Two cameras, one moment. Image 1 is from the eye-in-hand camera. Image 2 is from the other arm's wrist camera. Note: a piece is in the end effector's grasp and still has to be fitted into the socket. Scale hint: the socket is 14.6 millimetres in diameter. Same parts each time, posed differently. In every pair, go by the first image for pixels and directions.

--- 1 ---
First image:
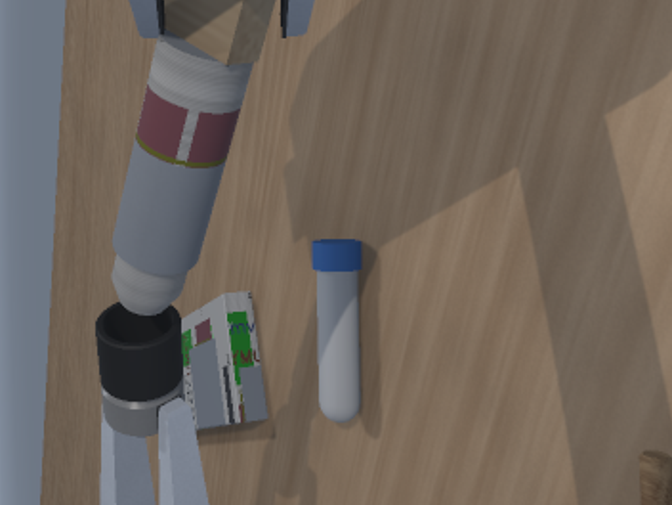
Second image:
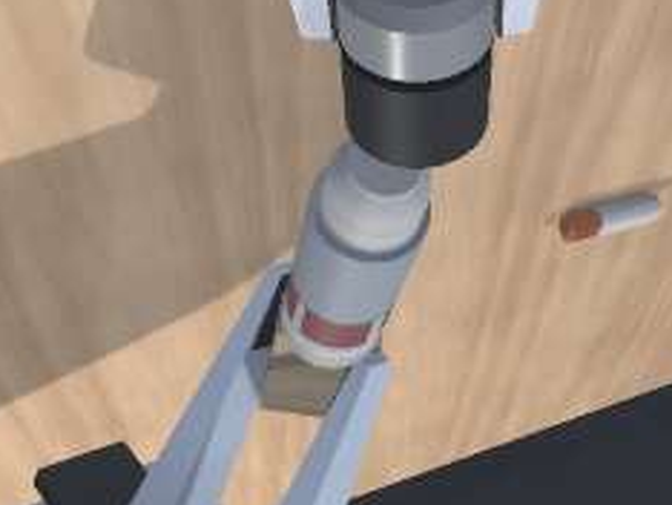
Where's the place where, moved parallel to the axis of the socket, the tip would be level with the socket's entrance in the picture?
[145, 331]

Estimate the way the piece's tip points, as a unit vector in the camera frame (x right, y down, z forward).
[-0.25, 0.88, 0.41]

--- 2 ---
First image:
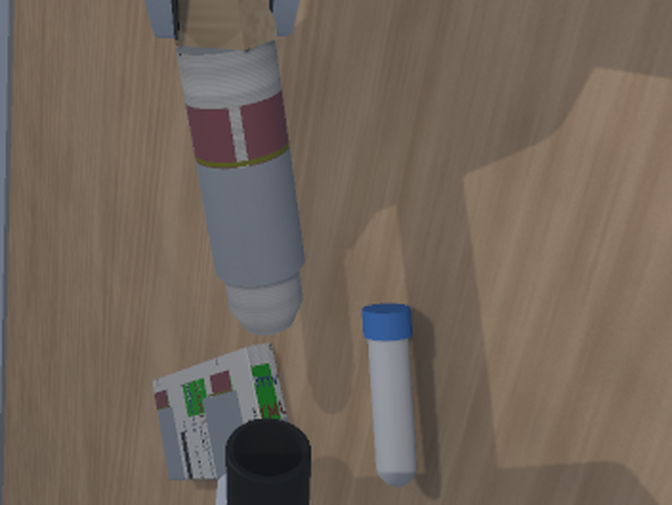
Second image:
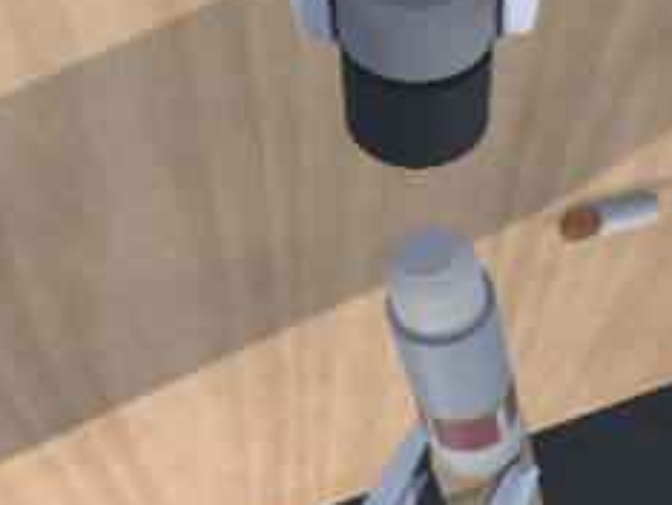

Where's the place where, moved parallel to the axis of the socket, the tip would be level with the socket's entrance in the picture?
[268, 441]

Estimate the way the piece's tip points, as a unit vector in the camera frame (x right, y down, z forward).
[0.15, 0.94, 0.32]
